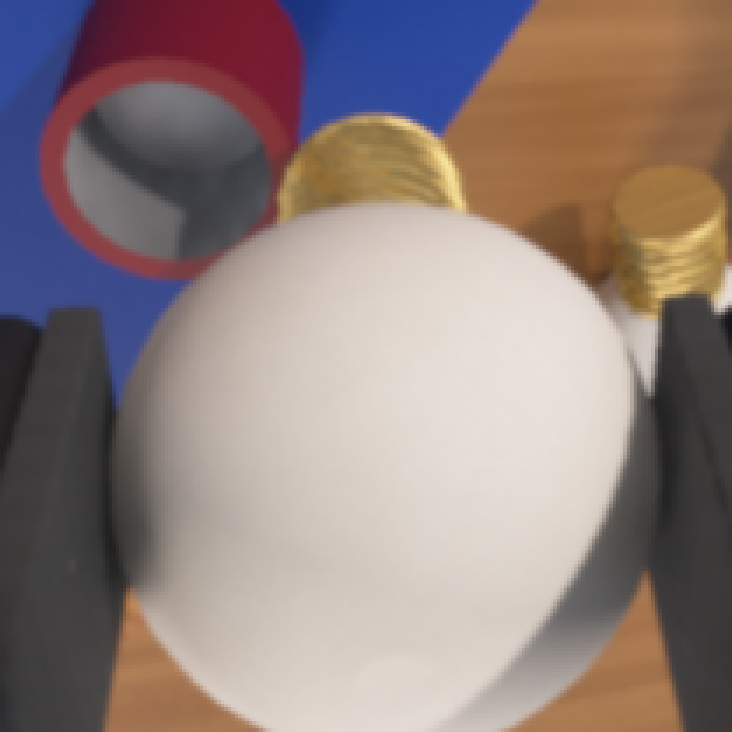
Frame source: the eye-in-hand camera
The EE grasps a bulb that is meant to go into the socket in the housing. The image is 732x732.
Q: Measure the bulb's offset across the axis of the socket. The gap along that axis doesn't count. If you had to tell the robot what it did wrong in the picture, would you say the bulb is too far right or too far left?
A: I'd say it's too far right.
